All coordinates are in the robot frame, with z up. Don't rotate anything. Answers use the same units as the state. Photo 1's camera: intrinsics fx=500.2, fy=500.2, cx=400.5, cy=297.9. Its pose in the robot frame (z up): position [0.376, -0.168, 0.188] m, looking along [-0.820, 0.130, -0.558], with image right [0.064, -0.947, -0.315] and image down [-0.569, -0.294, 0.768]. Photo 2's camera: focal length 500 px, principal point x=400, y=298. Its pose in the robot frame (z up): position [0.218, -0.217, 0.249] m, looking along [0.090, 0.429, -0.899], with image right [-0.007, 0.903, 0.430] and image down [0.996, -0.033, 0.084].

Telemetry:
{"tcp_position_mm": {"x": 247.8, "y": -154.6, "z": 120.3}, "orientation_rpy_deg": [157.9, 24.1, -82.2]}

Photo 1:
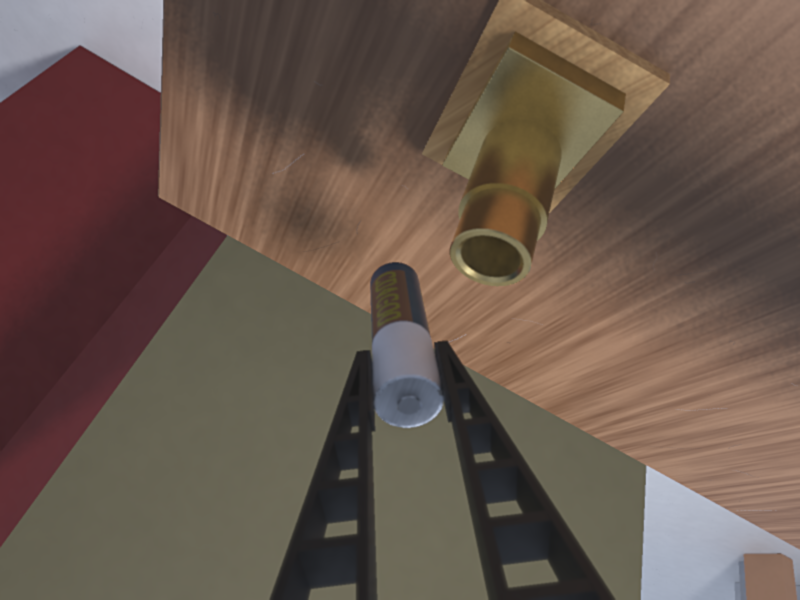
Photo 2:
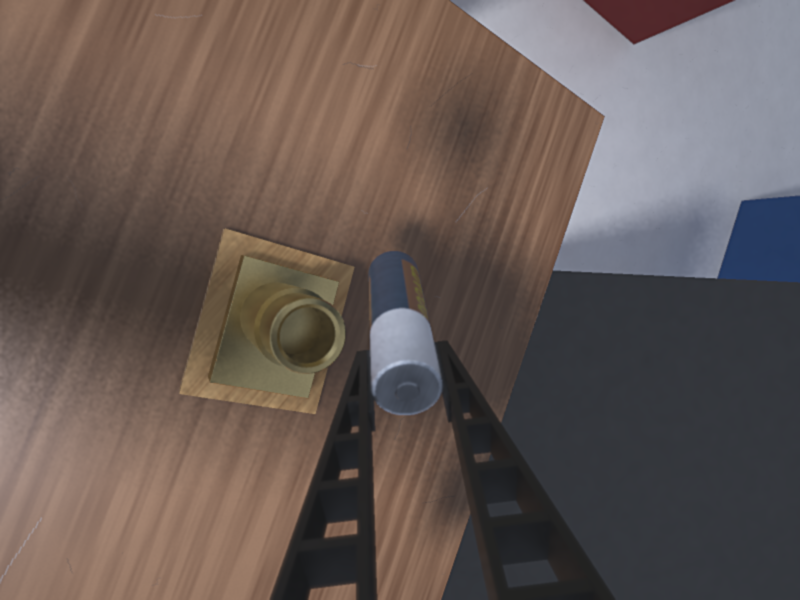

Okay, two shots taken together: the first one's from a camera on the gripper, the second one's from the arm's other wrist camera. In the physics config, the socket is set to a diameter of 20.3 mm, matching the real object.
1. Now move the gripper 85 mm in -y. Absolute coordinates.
{"x": 247.8, "y": -239.6, "z": 120.3}

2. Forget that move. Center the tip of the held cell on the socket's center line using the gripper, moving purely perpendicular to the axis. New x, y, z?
{"x": 270.0, "y": -185.1, "z": 120.3}
